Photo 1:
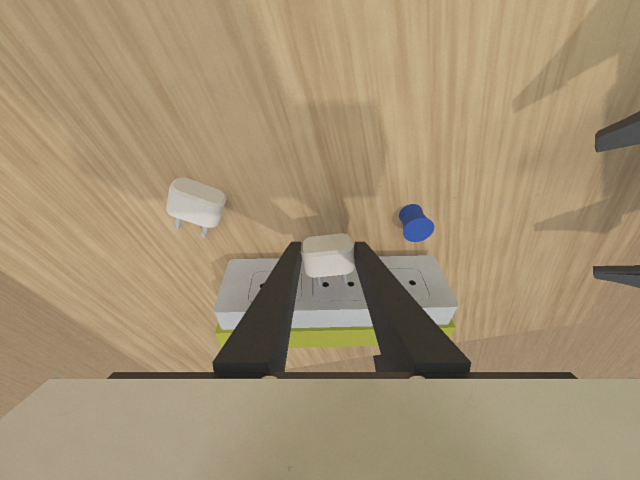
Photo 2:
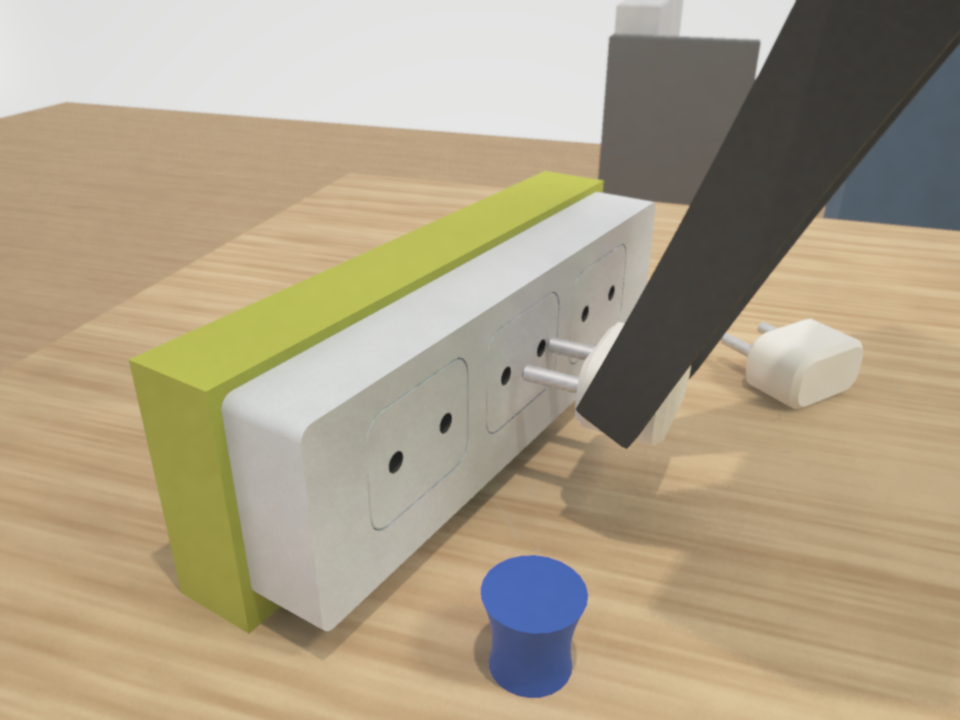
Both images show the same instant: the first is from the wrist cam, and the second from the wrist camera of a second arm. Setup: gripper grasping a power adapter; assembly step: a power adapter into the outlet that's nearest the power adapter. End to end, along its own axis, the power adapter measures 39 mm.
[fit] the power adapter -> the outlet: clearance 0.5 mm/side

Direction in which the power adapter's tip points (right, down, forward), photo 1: [0.14, 0.77, 0.62]
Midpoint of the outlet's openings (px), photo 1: [338, 284]
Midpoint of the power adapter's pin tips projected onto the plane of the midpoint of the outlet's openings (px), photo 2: [531, 356]

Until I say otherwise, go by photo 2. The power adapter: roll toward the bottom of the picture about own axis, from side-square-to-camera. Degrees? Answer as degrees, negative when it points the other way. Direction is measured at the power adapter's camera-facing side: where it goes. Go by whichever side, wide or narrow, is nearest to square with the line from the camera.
+28
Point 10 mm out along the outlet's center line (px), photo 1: [338, 275]
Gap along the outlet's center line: 1.7 mm

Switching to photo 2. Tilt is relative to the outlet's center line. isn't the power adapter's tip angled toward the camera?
yes

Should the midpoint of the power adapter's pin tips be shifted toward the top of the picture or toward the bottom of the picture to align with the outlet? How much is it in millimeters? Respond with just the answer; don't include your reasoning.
Down, 2.0 mm
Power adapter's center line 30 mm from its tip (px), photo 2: [644, 383]

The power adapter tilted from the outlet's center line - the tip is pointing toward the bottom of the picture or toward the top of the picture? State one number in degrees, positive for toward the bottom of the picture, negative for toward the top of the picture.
+3
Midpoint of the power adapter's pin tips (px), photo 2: [537, 357]
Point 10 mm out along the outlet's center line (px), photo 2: [556, 371]
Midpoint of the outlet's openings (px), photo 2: [524, 361]

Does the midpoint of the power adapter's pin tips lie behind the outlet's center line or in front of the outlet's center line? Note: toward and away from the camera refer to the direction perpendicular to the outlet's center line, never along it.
Behind

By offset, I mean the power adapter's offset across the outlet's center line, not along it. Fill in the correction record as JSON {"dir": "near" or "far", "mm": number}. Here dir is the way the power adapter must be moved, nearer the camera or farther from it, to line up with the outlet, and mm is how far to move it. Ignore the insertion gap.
{"dir": "near", "mm": 3.6}
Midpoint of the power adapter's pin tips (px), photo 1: [332, 282]
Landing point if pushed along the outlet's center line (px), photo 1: [332, 284]
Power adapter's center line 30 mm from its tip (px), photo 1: [327, 252]
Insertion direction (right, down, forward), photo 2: [-0.84, -0.26, 0.48]

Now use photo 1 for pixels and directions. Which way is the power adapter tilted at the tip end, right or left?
Right

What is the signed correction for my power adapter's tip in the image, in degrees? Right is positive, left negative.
-8°
